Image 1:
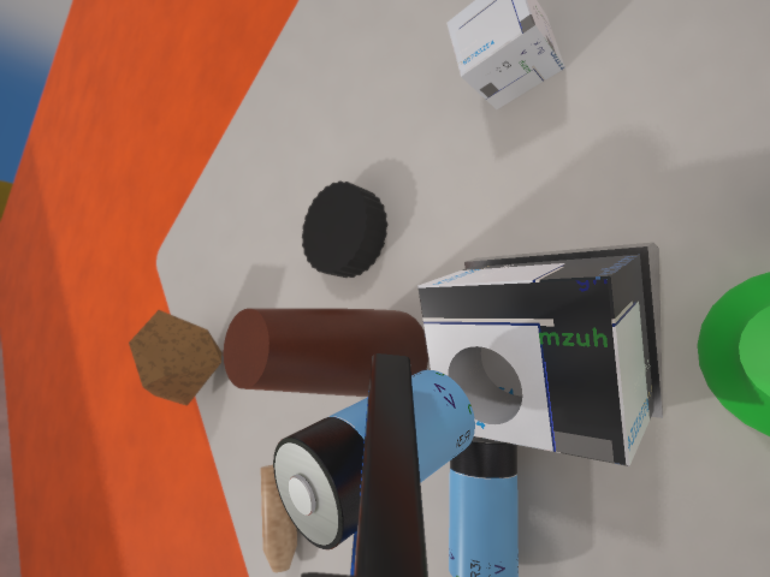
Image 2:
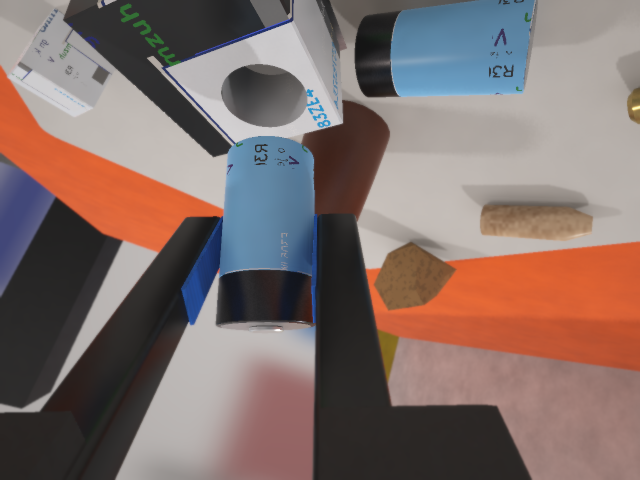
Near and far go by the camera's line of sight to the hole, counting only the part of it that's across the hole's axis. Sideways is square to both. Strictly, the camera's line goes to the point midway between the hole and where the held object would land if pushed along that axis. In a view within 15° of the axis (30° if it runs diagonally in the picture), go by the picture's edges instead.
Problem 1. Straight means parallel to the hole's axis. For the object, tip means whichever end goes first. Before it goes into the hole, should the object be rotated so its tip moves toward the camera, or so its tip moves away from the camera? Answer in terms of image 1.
It should be rotated so its tip moves away from the camera.
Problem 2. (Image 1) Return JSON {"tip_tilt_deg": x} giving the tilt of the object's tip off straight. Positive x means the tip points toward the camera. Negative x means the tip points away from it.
{"tip_tilt_deg": 3}
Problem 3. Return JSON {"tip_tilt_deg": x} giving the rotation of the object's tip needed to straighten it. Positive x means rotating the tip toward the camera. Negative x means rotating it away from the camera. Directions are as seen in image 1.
{"tip_tilt_deg": -3}
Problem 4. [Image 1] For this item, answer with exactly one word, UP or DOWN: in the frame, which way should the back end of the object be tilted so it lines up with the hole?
DOWN
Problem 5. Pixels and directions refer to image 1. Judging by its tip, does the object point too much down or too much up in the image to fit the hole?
down
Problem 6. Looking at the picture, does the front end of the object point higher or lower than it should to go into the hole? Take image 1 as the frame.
lower
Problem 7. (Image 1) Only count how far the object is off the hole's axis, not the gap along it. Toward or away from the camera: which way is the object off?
Away from the camera
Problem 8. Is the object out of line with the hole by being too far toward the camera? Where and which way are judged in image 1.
No
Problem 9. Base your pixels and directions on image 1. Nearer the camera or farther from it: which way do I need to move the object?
Nearer the camera.
